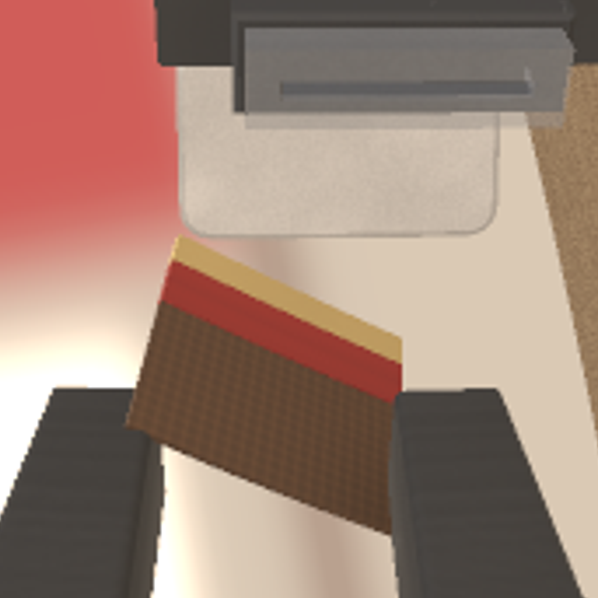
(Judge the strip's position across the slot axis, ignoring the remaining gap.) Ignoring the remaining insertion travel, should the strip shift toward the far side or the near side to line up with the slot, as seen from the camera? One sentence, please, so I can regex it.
It should shift toward the near side.
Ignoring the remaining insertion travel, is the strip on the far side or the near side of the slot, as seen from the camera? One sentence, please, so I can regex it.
It is on the far side.
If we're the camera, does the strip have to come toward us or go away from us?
toward us
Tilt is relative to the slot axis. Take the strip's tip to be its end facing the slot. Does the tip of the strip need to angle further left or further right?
Further left
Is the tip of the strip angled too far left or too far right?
Too far right
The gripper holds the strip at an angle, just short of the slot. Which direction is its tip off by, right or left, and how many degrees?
Right, 5 degrees
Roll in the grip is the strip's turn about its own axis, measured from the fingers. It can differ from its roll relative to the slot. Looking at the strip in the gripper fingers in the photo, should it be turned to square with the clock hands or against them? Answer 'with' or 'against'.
against
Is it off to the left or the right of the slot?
left
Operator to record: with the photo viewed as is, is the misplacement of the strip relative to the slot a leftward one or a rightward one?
Leftward
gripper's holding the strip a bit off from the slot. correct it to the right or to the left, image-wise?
to the right
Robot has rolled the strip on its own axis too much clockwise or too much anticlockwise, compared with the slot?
clockwise
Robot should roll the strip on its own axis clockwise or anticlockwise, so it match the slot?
anticlockwise
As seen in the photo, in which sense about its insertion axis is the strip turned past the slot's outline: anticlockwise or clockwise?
clockwise
